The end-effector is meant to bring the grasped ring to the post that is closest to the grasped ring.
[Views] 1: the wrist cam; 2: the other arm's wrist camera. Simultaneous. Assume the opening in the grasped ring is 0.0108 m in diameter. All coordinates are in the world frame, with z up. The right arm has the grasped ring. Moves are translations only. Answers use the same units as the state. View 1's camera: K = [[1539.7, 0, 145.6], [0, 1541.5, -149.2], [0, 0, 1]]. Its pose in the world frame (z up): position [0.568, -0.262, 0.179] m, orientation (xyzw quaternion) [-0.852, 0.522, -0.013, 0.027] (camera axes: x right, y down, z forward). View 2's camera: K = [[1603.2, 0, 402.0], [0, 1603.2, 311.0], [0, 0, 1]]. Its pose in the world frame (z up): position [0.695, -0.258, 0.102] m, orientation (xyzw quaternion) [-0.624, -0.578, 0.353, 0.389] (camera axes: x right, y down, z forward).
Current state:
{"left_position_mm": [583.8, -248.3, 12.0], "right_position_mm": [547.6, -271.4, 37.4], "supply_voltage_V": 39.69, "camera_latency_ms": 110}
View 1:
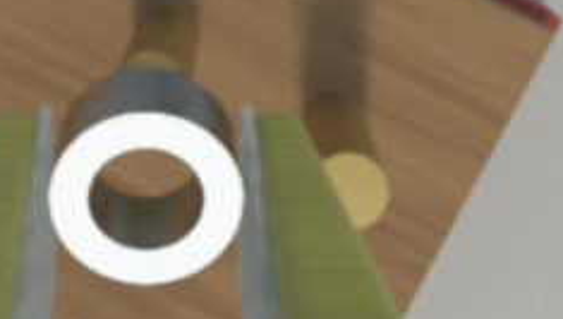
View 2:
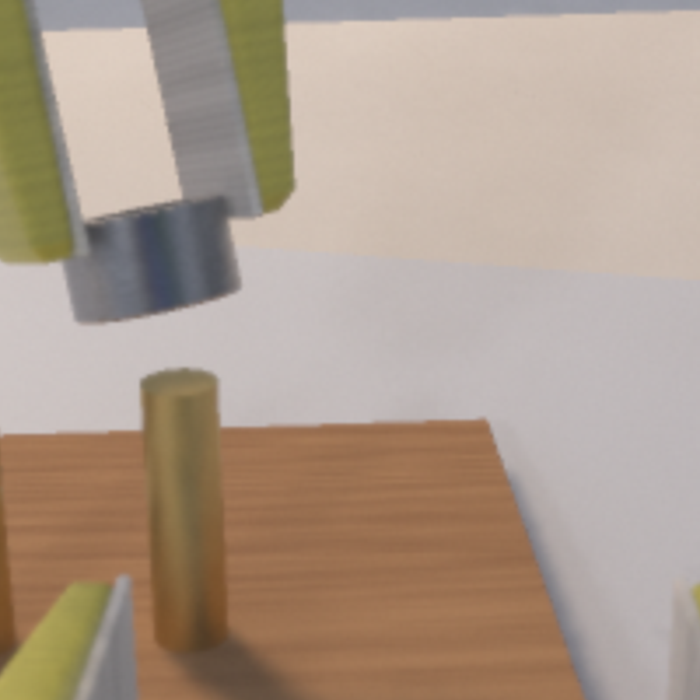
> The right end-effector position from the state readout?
[547.6, -271.4, 37.4]
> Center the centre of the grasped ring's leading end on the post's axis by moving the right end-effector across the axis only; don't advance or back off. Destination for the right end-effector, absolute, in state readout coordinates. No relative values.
[551.0, -269.7, 37.9]
